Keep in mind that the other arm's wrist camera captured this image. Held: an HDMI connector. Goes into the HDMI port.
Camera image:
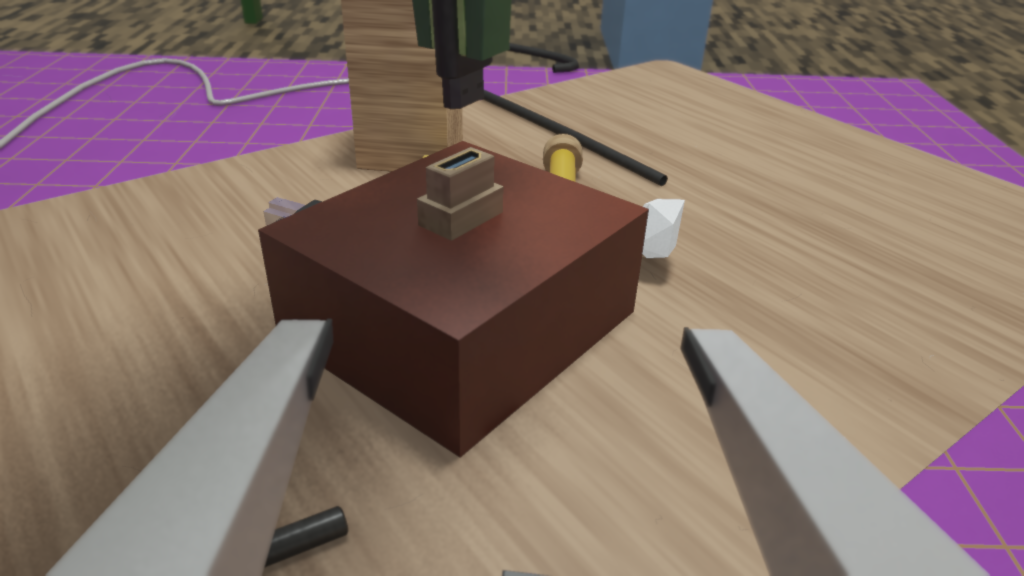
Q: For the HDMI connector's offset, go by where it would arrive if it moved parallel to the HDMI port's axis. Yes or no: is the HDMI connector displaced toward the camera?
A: No

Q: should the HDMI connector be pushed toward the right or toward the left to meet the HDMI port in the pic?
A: toward the left

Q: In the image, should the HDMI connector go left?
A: Yes

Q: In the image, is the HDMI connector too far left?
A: No

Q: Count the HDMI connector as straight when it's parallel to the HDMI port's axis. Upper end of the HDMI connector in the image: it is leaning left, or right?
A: left
